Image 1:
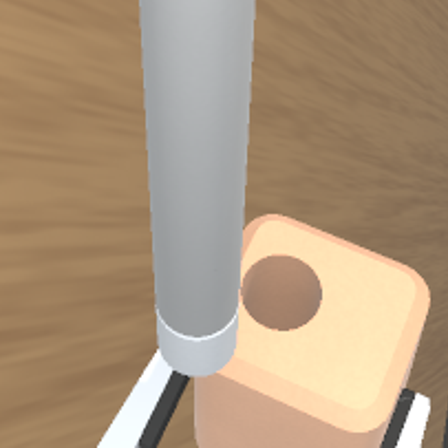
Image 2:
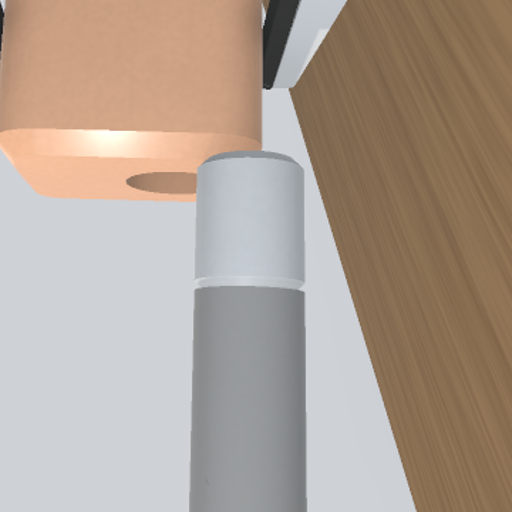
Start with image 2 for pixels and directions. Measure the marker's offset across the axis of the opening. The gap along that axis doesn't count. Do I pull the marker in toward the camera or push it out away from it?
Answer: Push it out away from the camera, 11.7 mm.
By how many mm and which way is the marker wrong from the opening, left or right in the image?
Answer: 8.5 mm right
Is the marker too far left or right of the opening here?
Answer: right
